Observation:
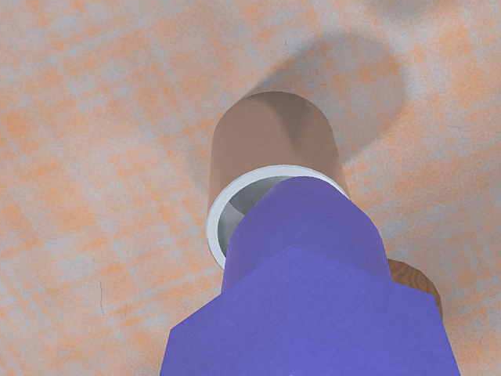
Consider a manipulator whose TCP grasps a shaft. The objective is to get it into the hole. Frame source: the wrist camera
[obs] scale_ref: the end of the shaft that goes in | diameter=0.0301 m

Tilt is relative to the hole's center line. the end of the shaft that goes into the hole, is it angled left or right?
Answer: right

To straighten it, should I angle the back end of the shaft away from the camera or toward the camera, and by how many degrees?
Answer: Away from the camera, 6 degrees

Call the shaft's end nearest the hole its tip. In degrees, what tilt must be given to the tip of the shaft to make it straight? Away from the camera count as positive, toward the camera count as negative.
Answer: -6°

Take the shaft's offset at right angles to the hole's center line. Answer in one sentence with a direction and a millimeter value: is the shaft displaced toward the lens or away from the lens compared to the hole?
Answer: It is displaced 19 mm toward the lens.

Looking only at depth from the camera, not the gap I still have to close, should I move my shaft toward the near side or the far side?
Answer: Toward the far side.

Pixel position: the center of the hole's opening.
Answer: (281,231)

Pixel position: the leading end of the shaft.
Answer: (303,217)

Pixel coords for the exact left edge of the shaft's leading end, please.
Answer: (258,222)

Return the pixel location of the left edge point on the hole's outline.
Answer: (218,239)

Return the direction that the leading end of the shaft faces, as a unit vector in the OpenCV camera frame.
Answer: [0.00, -0.32, 0.95]

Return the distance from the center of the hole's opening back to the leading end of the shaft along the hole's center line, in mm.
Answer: 23 mm

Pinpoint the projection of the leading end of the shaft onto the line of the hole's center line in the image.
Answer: (287,290)

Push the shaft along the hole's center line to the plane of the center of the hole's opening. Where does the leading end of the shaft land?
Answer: (295,164)

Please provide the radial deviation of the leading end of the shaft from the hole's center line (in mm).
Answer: 20 mm
